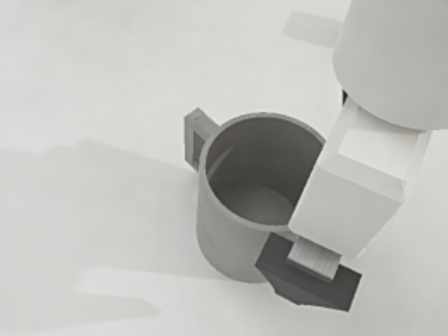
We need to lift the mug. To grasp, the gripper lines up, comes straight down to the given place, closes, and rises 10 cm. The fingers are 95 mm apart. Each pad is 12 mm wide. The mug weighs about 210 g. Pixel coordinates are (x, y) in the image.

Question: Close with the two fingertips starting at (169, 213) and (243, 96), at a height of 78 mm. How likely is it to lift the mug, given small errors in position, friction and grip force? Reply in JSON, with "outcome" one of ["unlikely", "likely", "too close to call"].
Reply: {"outcome": "unlikely"}
